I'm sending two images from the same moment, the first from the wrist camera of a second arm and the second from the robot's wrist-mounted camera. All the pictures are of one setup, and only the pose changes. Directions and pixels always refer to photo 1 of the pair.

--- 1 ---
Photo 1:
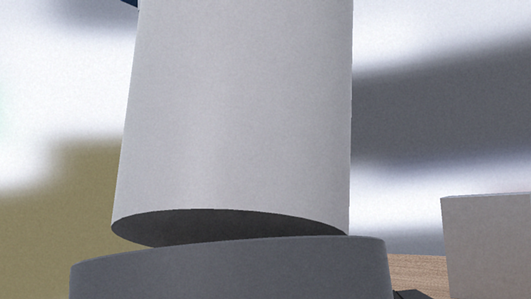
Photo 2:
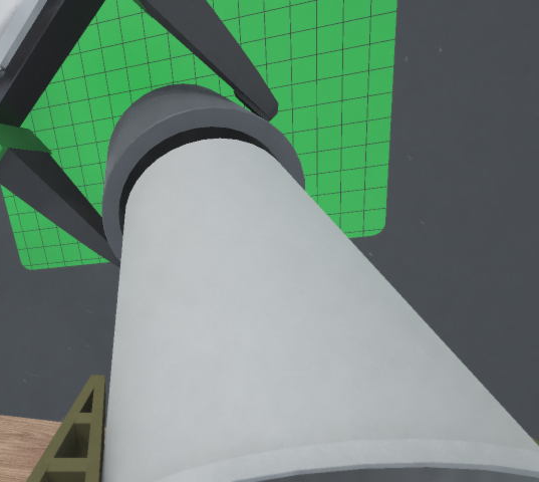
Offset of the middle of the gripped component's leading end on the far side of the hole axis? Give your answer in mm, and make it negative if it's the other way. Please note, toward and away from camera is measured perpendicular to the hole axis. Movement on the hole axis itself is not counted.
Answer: +1

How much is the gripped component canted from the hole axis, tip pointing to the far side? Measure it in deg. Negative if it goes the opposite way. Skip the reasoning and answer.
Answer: -5
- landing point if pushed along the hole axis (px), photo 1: (235, 256)
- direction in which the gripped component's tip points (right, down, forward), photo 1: [-0.02, 0.93, -0.36]

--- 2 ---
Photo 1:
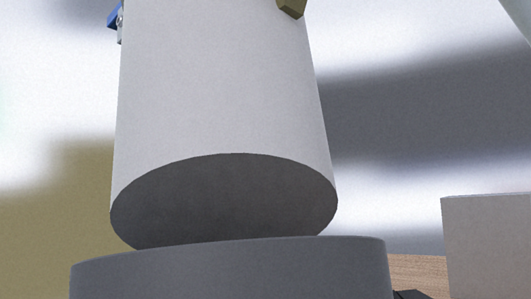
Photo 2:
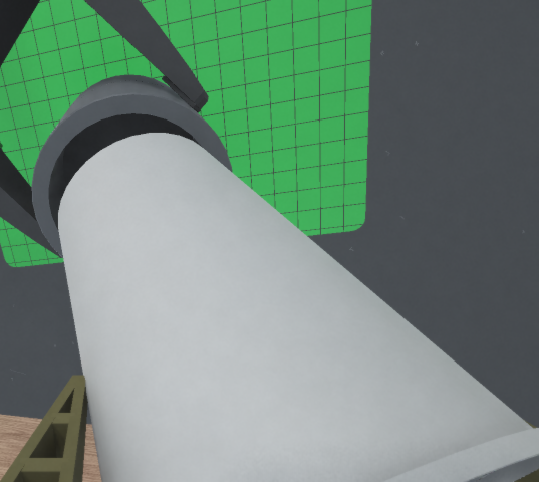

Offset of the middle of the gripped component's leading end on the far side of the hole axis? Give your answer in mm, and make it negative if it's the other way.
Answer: +3

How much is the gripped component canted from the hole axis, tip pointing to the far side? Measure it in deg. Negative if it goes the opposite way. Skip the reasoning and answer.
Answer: -19
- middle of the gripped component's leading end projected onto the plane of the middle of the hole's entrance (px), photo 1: (231, 257)
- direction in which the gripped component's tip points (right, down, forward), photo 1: [0.15, 0.81, -0.56]

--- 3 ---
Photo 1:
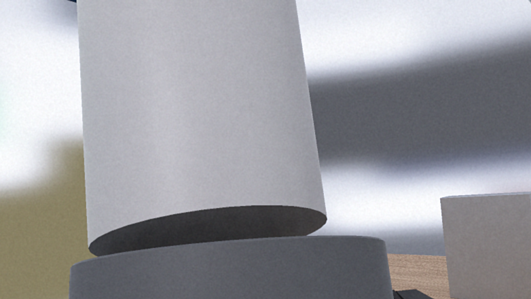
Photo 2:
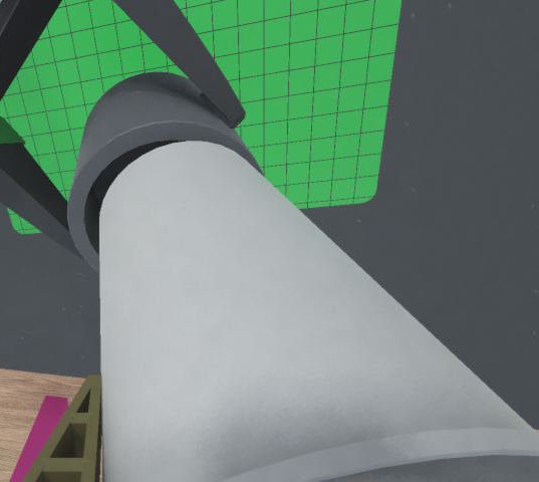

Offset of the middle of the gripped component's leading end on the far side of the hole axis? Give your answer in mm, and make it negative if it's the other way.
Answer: +2

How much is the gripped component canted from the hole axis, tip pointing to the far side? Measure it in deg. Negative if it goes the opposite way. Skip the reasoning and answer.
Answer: -5
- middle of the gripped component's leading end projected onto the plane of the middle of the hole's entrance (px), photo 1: (216, 258)
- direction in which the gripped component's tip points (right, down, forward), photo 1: [0.16, 0.93, -0.33]

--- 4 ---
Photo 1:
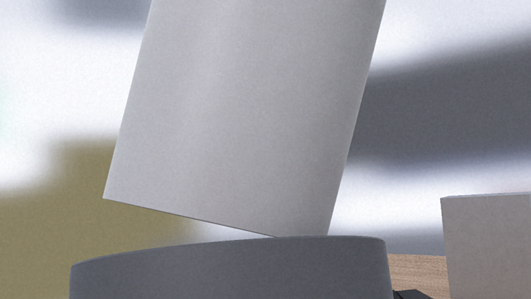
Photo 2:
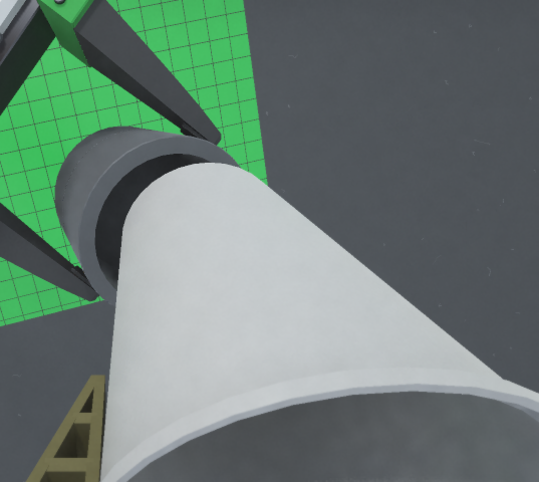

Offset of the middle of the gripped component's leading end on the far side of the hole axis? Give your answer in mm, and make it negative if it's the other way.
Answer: +5

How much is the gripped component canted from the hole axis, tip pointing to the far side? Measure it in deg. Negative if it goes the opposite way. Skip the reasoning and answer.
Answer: +8
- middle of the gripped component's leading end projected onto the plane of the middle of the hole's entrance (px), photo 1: (219, 259)
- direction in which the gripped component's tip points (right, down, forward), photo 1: [-0.22, 0.96, -0.17]
